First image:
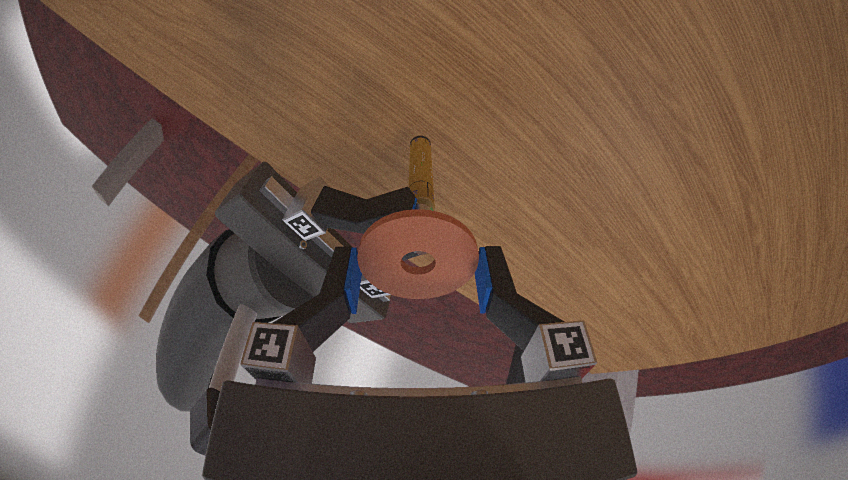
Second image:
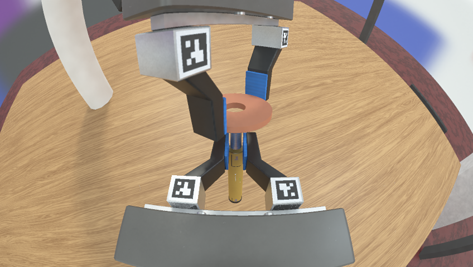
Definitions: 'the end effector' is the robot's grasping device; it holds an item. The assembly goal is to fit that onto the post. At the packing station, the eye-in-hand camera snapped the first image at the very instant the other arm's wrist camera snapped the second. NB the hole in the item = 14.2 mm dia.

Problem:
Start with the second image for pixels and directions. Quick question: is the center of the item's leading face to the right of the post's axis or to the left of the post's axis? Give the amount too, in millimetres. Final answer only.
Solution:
0.9 mm left
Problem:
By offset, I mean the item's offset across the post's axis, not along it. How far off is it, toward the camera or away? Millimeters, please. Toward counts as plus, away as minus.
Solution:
+1.2 mm
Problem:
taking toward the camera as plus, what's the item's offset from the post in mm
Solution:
+1.2 mm
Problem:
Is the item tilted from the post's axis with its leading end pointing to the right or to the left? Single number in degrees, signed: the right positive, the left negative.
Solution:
0
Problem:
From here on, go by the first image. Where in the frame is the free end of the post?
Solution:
(421, 250)
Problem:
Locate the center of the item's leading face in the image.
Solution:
(418, 255)
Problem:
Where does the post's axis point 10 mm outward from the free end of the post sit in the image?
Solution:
(422, 268)
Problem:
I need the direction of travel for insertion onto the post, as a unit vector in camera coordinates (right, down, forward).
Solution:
[-0.01, -0.70, 0.72]
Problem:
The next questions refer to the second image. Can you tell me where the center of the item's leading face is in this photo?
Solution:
(235, 112)
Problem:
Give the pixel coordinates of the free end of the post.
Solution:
(236, 115)
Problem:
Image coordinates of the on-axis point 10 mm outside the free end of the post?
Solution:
(236, 102)
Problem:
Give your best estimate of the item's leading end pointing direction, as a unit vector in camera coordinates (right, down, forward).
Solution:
[-0.01, 0.83, 0.56]
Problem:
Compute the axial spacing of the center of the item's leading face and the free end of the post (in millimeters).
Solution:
2.8
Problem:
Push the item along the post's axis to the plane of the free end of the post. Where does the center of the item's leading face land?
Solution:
(234, 116)
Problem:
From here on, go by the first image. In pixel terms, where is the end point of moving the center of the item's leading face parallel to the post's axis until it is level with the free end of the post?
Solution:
(418, 250)
